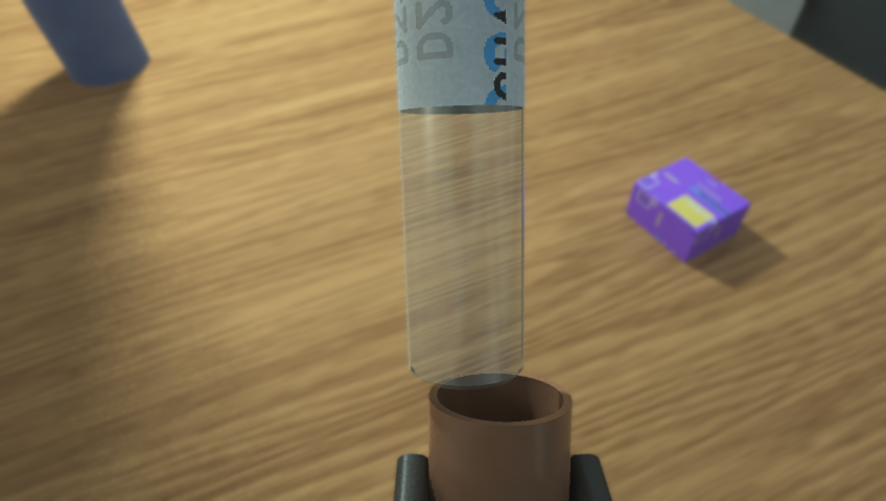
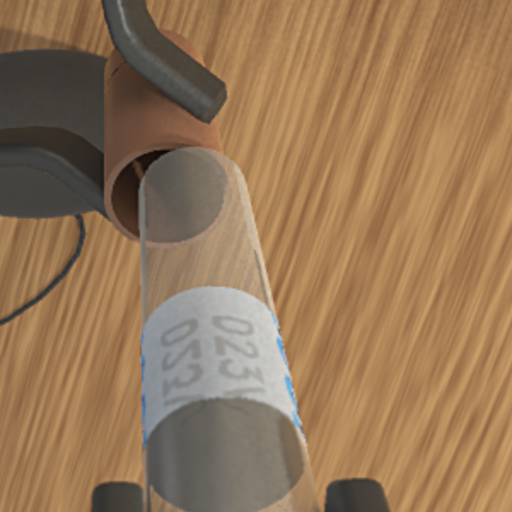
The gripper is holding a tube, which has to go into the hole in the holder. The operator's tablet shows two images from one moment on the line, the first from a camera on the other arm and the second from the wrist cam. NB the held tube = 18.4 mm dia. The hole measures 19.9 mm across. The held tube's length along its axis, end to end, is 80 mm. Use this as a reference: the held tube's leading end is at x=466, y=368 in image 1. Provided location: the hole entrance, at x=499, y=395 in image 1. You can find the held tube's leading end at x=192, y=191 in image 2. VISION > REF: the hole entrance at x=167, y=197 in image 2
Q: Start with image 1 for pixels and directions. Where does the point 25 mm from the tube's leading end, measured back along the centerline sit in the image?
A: x=463, y=212
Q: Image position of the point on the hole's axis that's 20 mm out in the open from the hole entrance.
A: x=502, y=270
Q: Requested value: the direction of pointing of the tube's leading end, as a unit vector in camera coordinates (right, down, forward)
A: [0.03, 0.98, 0.18]
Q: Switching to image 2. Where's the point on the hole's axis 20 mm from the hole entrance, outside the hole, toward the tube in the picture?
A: x=174, y=267
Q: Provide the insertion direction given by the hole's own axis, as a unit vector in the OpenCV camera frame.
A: [-0.02, -0.49, 0.87]
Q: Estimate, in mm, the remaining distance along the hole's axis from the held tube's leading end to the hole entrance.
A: 3.9 mm
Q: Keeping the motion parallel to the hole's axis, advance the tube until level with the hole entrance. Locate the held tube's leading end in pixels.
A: x=190, y=179
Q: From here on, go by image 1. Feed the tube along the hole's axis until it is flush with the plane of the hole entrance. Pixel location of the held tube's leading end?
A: x=466, y=391
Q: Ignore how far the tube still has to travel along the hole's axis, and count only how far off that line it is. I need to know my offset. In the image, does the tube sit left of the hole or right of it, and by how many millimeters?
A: Left of it, 5.3 mm
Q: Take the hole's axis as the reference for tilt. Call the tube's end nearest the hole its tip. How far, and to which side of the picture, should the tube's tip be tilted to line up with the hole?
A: 1.6° to the left
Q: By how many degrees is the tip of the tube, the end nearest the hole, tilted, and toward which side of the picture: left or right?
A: 1.6° to the right
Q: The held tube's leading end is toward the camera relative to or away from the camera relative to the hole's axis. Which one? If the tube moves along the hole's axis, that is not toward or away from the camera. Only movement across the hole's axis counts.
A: Away
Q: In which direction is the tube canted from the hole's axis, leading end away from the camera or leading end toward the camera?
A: Away
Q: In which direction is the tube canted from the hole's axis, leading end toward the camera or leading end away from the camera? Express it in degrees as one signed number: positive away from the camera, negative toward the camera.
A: +3.0
